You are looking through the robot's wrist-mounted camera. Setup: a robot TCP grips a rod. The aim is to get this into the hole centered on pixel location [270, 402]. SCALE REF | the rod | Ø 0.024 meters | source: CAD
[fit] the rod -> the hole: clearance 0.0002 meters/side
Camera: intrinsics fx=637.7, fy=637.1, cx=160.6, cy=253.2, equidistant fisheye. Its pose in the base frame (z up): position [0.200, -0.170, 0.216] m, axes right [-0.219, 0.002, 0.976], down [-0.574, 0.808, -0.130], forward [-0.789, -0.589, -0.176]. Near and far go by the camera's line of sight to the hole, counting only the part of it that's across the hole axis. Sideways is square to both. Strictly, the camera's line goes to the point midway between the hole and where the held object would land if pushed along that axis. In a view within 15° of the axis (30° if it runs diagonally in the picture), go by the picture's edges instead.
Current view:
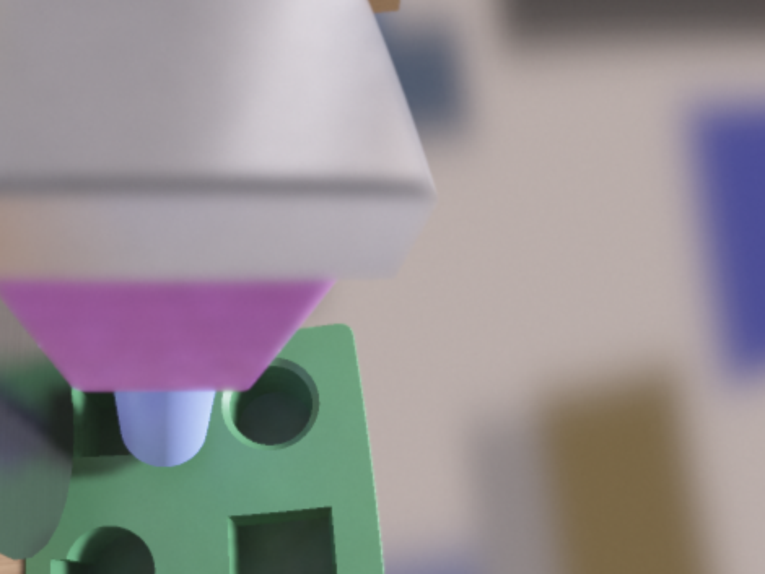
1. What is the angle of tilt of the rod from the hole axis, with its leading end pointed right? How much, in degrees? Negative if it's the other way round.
-13.3
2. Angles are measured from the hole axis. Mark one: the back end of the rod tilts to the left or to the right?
right
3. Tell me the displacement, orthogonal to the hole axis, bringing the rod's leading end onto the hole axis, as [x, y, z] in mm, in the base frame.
[0.6, -6.2, 29.9]
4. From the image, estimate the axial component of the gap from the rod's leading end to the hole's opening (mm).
8
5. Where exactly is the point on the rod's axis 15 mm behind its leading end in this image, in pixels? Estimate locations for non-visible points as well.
(164, 407)
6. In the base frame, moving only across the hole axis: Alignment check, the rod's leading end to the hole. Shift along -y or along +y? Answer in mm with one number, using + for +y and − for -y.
-6
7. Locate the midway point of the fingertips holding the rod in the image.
(161, 278)
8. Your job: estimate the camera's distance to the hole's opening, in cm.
18.6 cm
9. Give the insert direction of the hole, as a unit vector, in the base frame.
[-1.00, -0.09, 0.00]
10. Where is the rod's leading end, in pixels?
(163, 426)
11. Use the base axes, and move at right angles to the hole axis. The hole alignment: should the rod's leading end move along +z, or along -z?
+z
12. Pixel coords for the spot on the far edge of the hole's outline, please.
(251, 368)
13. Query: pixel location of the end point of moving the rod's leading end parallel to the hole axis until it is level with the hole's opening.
(169, 433)
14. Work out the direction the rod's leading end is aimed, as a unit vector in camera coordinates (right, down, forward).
[0.00, 0.57, 0.82]
